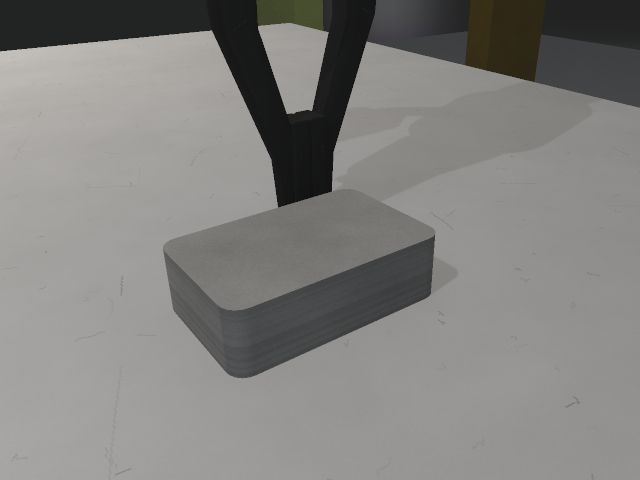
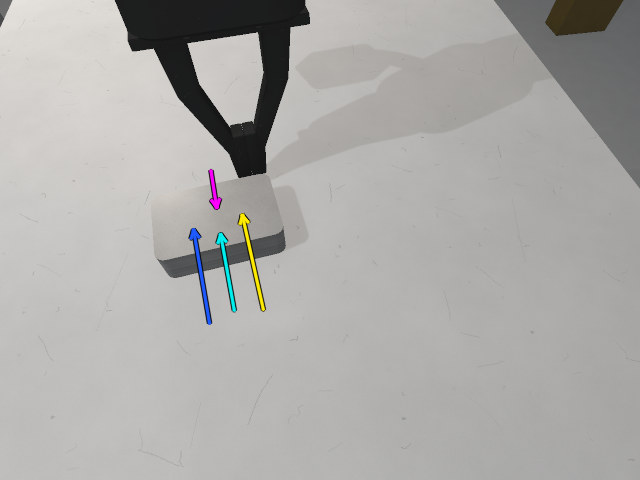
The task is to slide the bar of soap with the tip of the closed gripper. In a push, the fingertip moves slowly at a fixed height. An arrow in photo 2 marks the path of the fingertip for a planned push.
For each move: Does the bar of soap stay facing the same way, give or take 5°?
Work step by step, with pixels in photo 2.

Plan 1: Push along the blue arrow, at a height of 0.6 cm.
Center of mass: [219, 224]
Path: [209, 323] to [193, 229]
Looking along the push, its line passes 1.8 cm left of the center of mass.
Pushing on the left turns it clockwise.
Answer: No.
